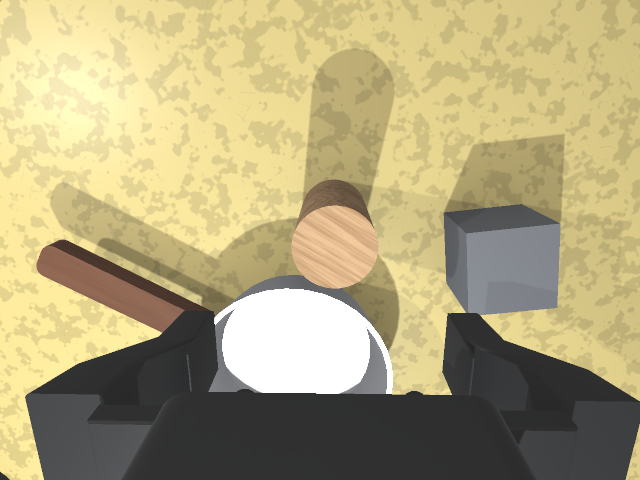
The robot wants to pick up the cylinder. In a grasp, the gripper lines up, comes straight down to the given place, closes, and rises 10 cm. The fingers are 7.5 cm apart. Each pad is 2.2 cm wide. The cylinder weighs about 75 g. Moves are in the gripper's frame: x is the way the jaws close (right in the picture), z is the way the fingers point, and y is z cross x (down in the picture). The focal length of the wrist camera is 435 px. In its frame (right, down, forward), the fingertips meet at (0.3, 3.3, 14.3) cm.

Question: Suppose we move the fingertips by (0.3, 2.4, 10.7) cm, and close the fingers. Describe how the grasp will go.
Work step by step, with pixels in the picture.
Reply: Open fingertips: (270, 283) and (400, 284)
Their height above the table: 5.8 cm
Way in: clear.
The fingers overlap it by 2.4 cm from their tips.
They meet a corner or a slope.
That's too steep for friction to hold.
Answer: It slips out as the fingers close.
